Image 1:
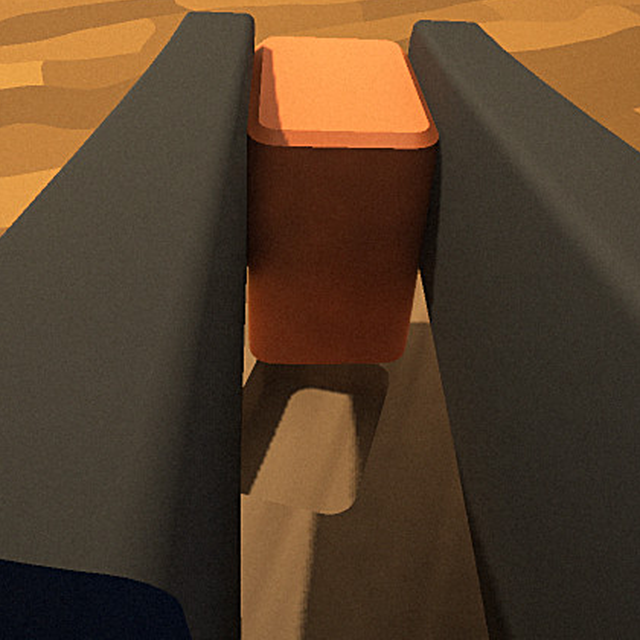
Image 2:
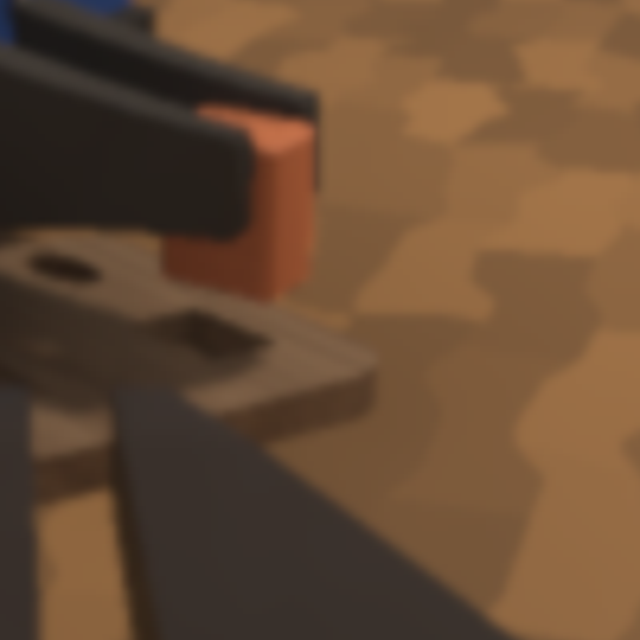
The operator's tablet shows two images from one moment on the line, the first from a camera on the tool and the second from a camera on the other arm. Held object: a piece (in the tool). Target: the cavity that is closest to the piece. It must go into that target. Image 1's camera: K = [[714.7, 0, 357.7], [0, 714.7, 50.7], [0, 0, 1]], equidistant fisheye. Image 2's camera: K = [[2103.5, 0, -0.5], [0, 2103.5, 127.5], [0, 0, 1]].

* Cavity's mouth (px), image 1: (302, 422)
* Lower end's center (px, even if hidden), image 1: (322, 297)
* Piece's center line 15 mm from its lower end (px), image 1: (330, 178)
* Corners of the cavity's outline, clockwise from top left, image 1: (265, 341), (394, 366), (349, 519), (196, 480)
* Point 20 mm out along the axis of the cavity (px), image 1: (294, 288)
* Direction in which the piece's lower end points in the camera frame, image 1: [-0.08, 0.92, 0.38]
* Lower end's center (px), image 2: (236, 278)
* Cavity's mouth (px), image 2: (202, 333)
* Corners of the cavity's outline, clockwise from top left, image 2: (124, 323), (199, 306), (282, 343), (206, 362)
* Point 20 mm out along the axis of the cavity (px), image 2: (206, 215)
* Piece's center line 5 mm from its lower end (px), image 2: (236, 249)
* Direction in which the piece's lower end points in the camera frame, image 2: [0.02, 0.95, 0.30]
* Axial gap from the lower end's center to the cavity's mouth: 11.7 mm
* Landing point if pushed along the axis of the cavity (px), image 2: (233, 348)
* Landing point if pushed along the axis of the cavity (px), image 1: (324, 370)
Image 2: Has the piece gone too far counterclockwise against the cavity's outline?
Yes
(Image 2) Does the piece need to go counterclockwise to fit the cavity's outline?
No
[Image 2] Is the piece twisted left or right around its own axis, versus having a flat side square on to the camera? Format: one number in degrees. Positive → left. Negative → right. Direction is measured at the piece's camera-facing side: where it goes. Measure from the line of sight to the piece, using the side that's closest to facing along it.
+31
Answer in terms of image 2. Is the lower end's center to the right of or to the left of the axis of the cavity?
Right
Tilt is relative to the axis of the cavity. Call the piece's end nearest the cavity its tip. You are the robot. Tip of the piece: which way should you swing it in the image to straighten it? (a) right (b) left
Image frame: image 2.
b
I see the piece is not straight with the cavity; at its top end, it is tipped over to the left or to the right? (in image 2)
It is tipped to the left.
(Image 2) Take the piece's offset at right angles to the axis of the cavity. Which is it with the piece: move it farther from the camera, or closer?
Move it farther from the camera, 6.3 mm.
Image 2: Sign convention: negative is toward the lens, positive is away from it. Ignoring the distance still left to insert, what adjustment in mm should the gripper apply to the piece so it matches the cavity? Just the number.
6.3
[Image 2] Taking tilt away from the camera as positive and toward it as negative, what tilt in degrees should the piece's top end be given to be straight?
+3°
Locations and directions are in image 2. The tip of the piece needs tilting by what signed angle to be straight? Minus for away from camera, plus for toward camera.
+3°
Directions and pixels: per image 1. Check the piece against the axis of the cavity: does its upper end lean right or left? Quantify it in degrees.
4 degrees right
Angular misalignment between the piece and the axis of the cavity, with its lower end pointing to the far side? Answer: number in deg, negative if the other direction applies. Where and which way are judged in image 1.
0
